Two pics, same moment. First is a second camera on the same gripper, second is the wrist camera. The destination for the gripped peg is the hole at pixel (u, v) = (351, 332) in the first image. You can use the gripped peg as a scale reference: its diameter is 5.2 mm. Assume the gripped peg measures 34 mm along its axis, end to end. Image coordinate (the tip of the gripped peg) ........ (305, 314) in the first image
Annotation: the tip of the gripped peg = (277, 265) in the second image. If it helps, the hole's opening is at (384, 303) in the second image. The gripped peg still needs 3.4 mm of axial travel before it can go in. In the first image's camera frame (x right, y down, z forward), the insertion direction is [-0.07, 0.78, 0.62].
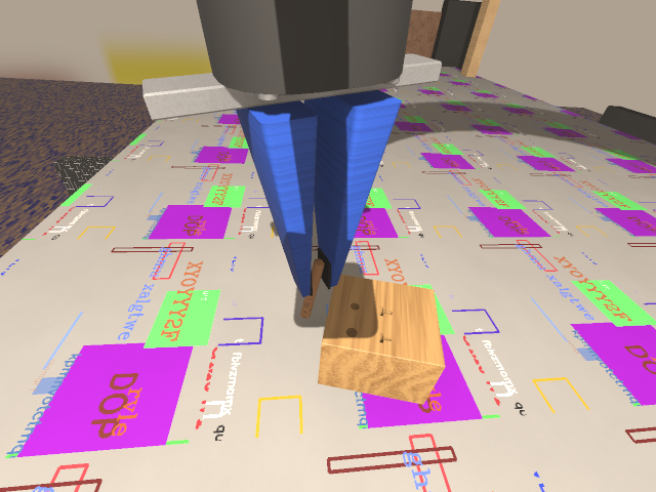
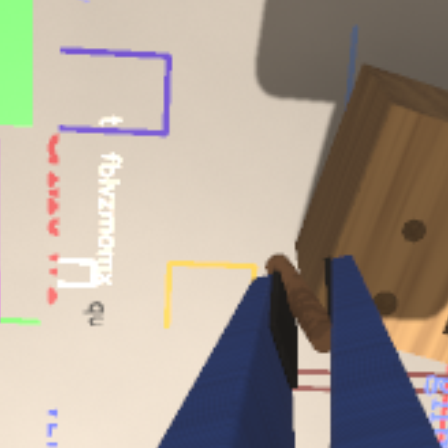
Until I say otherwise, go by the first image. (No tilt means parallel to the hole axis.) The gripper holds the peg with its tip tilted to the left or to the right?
The tip is tilted to the left.
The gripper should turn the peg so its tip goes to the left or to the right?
So the tip goes to the right.
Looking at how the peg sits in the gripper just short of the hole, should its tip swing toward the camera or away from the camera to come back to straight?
Its tip should swing 8.6° away from the camera.
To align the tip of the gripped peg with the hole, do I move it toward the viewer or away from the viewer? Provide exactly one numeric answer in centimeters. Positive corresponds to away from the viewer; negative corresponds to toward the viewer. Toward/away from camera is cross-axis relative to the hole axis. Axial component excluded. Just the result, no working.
-0.50
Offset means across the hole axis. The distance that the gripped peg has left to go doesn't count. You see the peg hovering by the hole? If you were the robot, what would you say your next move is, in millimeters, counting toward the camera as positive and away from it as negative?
+5.0 mm
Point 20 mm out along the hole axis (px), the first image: (356, 306)
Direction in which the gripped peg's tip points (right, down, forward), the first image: [-0.23, 0.84, 0.49]
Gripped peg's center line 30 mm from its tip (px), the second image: (319, 327)
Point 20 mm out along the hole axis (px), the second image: (403, 357)
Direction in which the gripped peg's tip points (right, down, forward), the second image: [-0.25, -0.12, 0.96]
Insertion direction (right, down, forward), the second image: [-0.07, -0.23, 0.97]
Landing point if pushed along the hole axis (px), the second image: (277, 258)
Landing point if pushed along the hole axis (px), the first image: (305, 319)
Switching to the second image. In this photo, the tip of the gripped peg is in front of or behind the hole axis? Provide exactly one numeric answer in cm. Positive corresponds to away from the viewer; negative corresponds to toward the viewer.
-1.58
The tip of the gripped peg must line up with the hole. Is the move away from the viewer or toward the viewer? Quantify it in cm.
Away, 1.58 cm
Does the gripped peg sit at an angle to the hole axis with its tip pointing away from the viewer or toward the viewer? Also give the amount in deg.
Away, 3.6°
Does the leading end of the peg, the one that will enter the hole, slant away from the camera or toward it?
away
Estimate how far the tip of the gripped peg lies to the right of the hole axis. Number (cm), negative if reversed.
-1.96
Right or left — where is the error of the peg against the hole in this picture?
Left
